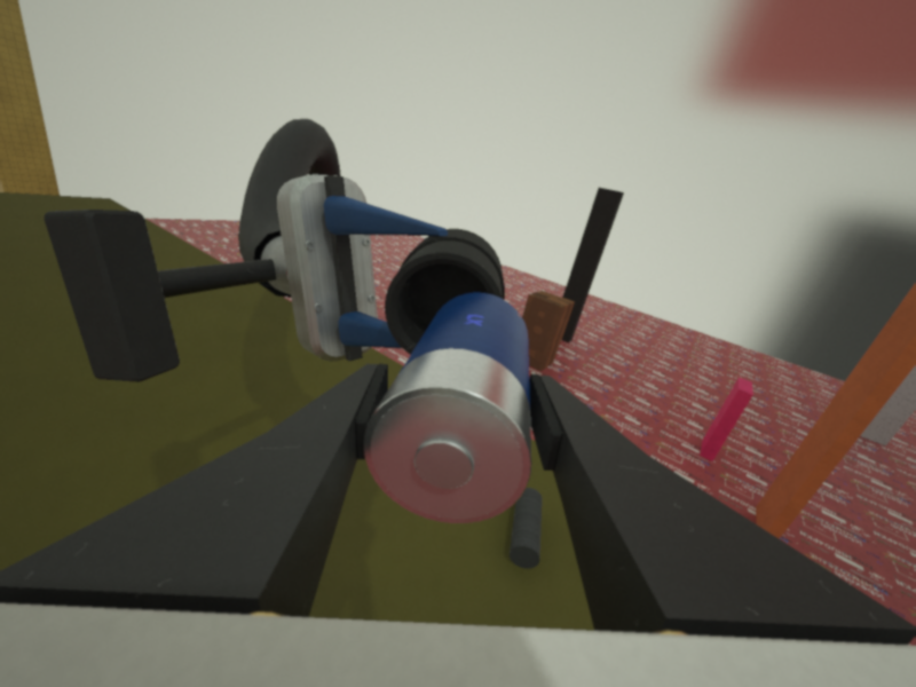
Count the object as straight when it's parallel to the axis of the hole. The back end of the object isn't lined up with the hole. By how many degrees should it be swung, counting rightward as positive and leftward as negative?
+5°
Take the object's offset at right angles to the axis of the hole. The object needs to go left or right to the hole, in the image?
Left
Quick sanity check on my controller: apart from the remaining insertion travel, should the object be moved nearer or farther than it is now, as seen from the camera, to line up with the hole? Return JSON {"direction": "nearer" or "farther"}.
{"direction": "nearer"}
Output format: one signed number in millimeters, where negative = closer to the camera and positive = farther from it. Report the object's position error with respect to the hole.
4.7
